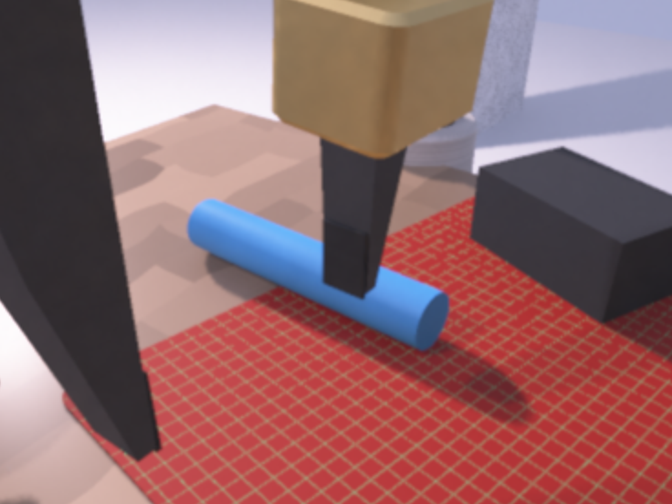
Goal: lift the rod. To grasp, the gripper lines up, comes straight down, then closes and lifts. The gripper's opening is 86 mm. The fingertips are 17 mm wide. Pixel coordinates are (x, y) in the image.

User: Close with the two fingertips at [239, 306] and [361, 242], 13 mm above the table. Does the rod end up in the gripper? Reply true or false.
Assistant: true
